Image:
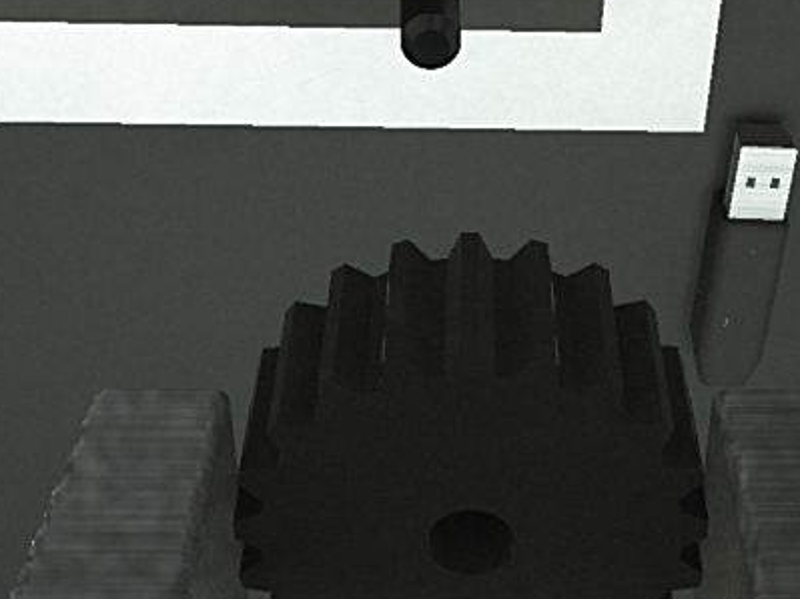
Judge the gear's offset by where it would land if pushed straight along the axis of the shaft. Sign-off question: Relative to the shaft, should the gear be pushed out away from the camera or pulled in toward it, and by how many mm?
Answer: In toward the camera, 10.4 mm

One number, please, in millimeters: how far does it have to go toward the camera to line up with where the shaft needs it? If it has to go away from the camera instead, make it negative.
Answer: +10.4 mm

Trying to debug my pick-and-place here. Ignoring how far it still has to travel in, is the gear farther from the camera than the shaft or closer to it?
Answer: Farther

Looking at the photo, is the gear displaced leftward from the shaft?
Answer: No

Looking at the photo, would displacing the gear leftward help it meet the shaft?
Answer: Yes

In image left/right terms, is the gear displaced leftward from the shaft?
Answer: No

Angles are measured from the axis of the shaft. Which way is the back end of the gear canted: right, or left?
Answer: It's canted left.

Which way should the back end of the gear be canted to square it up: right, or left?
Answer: It should be canted right.
